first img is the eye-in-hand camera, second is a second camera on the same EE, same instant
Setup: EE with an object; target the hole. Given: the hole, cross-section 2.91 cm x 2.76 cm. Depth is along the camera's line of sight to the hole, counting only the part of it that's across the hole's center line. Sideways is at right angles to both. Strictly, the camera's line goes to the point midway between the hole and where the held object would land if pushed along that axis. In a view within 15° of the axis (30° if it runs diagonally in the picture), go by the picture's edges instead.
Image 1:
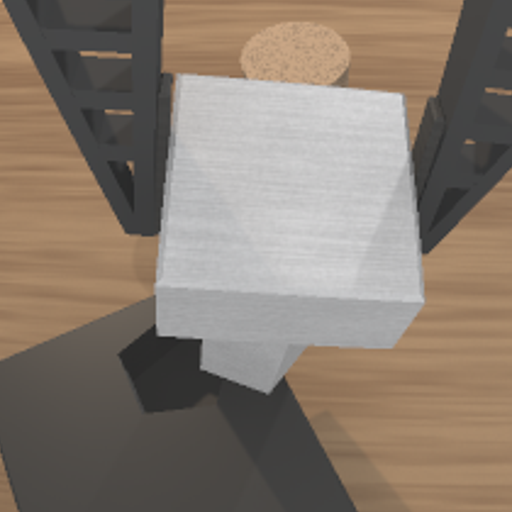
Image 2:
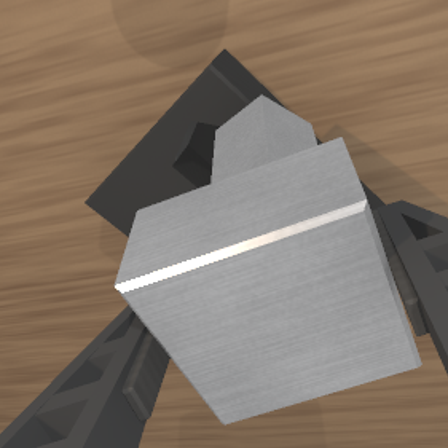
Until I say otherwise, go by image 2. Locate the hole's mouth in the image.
x=217, y=161
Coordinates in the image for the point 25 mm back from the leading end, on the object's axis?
x=269, y=187
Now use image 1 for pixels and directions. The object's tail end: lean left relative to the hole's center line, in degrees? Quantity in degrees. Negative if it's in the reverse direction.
-9
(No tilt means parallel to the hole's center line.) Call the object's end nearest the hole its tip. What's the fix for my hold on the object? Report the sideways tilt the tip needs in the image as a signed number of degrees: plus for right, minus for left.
9°
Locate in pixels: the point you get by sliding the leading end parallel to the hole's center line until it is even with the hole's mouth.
x=253, y=347
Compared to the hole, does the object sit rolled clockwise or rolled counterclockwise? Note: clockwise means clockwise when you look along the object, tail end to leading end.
Clockwise
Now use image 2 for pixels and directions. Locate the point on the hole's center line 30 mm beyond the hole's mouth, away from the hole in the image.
x=186, y=214
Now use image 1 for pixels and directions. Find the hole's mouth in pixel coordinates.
x=175, y=363
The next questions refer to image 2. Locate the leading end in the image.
x=264, y=141
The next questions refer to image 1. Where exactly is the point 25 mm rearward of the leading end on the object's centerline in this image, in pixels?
x=262, y=295
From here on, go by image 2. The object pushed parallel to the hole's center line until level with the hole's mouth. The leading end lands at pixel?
x=267, y=134
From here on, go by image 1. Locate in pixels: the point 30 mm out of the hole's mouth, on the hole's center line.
x=150, y=301
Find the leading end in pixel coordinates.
x=251, y=338
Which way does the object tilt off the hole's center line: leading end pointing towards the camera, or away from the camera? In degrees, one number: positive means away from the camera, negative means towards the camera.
10
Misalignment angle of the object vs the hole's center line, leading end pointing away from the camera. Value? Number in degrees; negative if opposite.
10
